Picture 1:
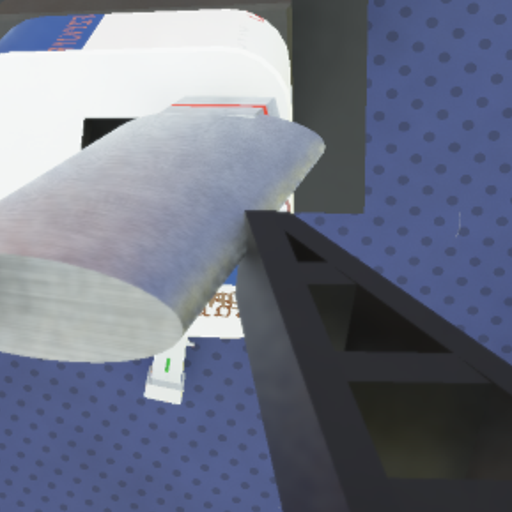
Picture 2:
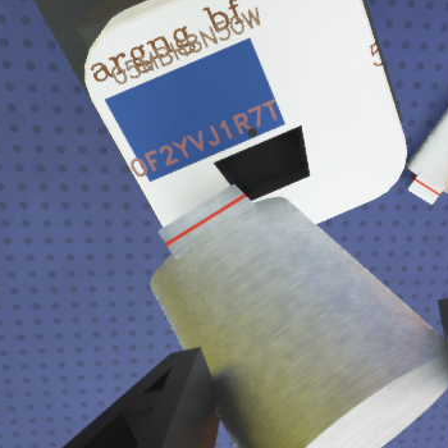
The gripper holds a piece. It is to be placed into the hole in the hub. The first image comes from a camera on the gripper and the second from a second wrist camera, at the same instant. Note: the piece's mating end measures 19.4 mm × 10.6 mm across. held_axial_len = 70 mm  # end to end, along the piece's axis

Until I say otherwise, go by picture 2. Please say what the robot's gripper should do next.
Tilt the piece's back end 15.7° left and 4.2° to the near side, pivoting on its tip. Roll it 2.8° clockwise, as seen from its back end. Move the piece 16.1 mm right and 9.0 mm to the near side. Then slide it straight in.
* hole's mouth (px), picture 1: (132,148)
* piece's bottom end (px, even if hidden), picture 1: (232,126)
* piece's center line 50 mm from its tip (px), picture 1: (103,234)
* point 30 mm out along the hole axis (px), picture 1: (101,232)
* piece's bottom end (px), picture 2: (206,224)
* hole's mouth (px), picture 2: (267,167)
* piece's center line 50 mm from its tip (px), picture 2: (305,348)
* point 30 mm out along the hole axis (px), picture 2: (288,223)
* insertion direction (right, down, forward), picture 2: [-0.20, -0.44, 0.87]
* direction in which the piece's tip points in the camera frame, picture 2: [-0.46, -0.43, 0.78]
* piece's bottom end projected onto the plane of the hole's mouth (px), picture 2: (205,218)
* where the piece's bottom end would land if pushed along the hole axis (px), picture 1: (233,119)

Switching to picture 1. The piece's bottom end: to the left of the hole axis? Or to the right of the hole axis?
right

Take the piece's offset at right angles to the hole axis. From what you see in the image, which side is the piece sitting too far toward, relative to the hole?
The right
